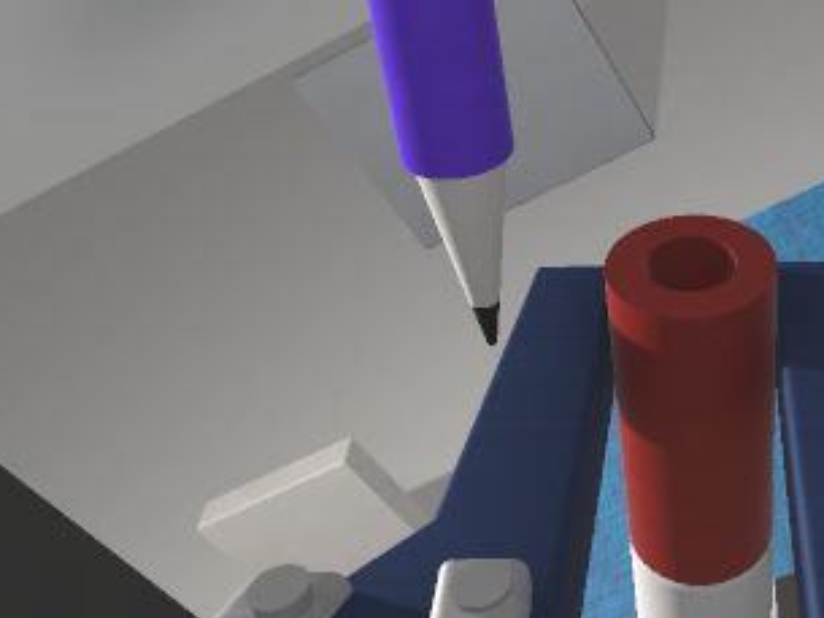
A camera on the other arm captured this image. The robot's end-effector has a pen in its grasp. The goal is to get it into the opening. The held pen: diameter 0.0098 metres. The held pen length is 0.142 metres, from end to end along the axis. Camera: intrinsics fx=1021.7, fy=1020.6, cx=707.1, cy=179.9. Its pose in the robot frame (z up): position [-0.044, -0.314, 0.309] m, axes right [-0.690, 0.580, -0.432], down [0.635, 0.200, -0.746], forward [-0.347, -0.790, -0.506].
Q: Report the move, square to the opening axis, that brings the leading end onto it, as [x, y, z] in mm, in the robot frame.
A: [-23.4, -0.7, -8.5]
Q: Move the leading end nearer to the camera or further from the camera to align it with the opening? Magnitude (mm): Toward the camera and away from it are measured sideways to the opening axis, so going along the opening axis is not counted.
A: Further, 12.4 mm
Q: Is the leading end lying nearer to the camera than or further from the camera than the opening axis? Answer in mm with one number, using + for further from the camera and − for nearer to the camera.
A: -12.4
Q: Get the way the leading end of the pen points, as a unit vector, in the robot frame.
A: [0.34, -0.23, -0.91]
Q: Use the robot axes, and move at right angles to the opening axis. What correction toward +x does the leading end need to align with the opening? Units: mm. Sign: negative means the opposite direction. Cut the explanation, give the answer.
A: -23.4
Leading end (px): (492,342)
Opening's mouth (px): (690,262)
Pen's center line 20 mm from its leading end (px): (462,171)
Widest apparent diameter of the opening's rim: 93 px
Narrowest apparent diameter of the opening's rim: 55 px
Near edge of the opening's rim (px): (697,291)
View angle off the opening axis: 54 deg
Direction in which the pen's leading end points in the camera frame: [0.02, 0.85, 0.53]
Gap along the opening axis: 2.2 mm
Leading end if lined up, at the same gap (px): (690,247)
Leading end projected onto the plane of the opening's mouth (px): (495,358)
